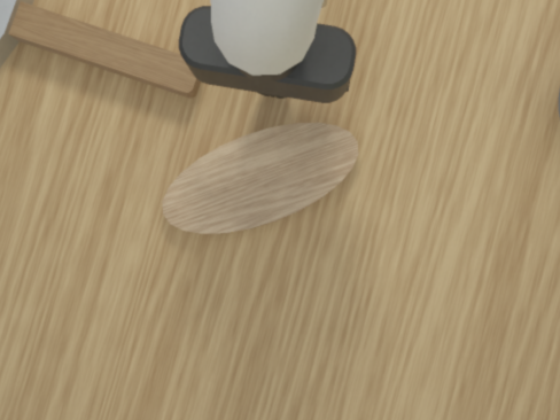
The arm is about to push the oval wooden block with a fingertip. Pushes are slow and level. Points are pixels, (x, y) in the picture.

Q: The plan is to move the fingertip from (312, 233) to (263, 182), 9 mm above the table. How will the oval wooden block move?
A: It slides along with almost no turn.
